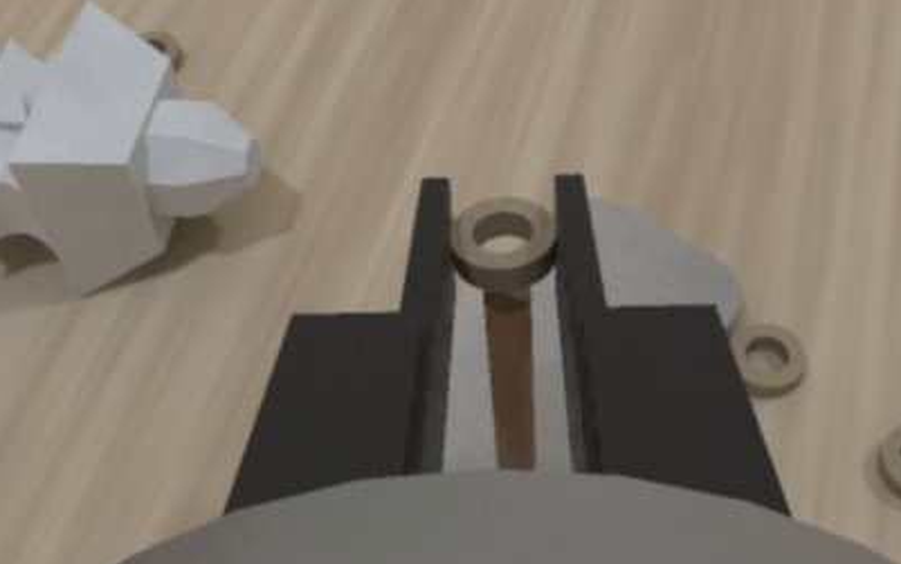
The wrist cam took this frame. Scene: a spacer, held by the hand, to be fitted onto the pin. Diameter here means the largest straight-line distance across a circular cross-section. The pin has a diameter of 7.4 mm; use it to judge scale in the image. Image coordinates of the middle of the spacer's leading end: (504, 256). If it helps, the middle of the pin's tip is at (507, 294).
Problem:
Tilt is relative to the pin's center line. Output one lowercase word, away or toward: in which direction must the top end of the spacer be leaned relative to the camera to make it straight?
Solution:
toward
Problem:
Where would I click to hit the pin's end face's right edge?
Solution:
(531, 292)
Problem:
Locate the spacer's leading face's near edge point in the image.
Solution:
(506, 293)
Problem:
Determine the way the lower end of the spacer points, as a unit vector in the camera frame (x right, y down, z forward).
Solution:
[0.10, 0.73, 0.68]
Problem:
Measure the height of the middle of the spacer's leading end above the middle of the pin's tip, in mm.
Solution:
9
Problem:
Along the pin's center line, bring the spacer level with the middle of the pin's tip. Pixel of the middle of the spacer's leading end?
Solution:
(506, 293)
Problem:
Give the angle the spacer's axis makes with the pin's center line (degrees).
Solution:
9.4
